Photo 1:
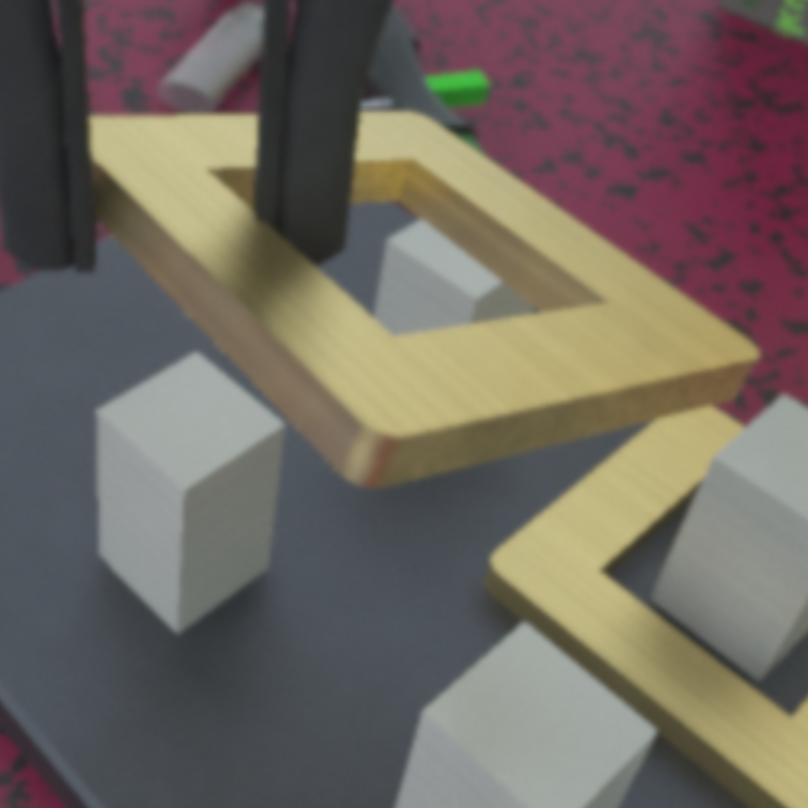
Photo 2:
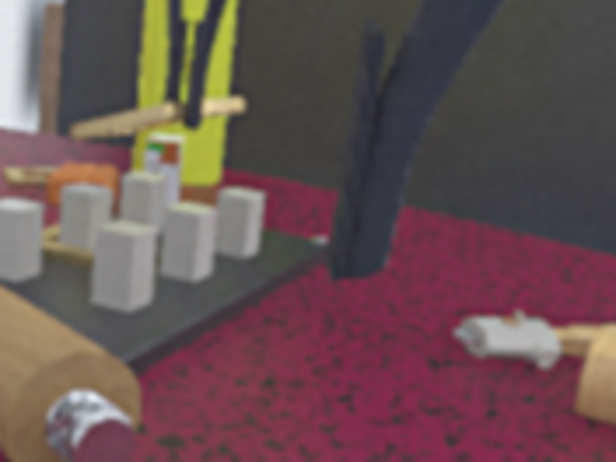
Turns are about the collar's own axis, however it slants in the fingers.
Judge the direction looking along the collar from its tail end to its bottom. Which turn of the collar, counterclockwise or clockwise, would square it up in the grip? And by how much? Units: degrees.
clockwise, 33 degrees

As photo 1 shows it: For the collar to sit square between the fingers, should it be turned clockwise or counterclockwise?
clockwise

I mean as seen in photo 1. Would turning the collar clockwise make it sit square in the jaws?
yes

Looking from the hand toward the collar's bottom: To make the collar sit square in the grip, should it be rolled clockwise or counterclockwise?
clockwise
